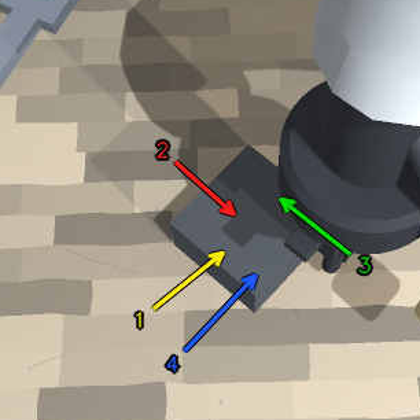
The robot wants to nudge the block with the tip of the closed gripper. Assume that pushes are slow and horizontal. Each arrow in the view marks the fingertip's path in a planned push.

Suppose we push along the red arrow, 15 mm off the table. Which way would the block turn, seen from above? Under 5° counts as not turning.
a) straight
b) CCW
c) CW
a
